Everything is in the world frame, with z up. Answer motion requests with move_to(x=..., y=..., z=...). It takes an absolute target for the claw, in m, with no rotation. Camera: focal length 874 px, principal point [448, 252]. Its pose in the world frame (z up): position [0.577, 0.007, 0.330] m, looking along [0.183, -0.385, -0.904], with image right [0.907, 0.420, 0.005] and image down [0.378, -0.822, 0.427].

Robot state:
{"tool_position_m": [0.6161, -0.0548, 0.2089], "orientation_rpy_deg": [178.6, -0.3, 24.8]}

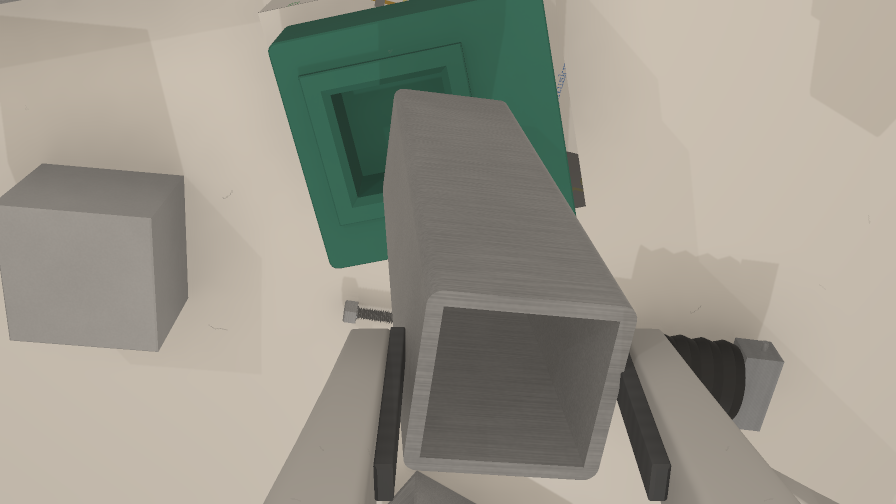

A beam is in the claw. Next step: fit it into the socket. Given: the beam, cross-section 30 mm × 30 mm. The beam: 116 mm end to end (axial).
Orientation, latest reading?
[178.6, -0.3, 24.8]
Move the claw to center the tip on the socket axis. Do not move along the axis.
move_to(x=0.6047, y=-0.0614, z=0.2089)
